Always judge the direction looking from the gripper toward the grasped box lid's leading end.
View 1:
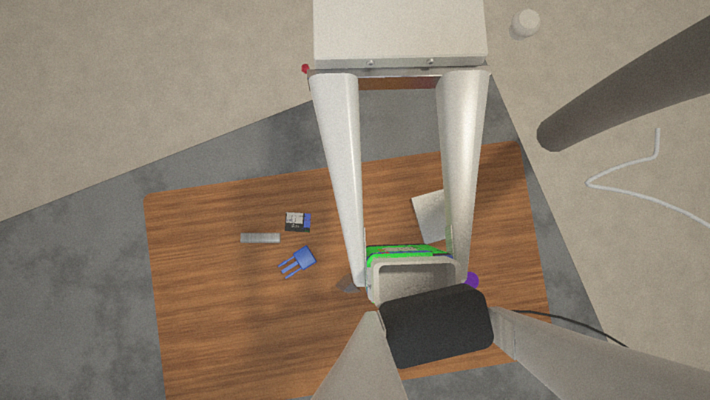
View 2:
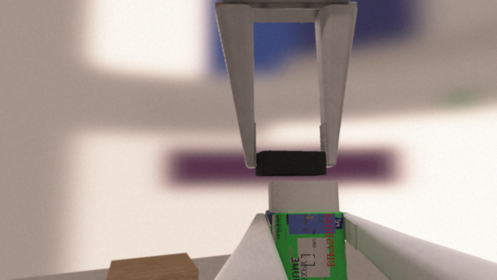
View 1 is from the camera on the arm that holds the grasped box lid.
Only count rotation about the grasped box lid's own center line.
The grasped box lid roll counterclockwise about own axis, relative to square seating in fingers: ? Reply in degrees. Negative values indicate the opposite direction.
+11
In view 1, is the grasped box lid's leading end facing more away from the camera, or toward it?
away
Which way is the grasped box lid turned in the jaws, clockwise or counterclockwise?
counterclockwise
